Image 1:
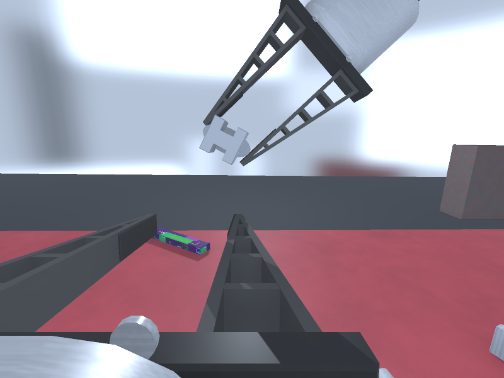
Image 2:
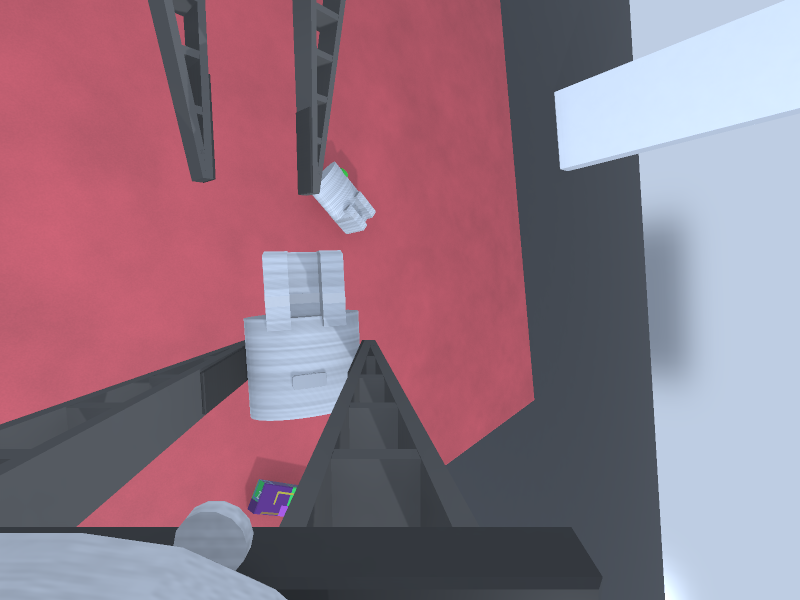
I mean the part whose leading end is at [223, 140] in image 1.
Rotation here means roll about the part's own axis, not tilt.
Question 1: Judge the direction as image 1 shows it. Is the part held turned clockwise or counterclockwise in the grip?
Counterclockwise

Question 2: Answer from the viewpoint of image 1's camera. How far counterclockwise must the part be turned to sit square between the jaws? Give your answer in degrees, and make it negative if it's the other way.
-19.5

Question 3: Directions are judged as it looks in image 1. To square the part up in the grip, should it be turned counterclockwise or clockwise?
Clockwise

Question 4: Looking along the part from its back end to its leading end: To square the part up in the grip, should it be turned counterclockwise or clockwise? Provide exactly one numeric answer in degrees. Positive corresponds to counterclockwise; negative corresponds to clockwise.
19.5
